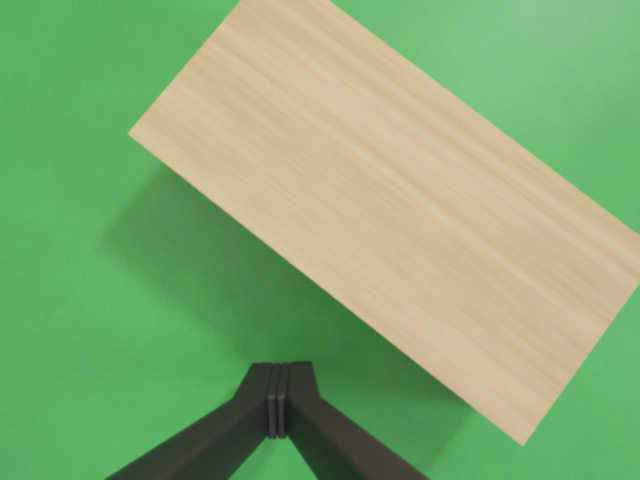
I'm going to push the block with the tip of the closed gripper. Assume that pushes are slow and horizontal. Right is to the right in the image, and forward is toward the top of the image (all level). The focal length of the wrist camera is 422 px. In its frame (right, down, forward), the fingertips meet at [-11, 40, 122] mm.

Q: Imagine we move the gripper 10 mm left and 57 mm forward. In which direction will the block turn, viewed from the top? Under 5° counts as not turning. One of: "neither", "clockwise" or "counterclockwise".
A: clockwise
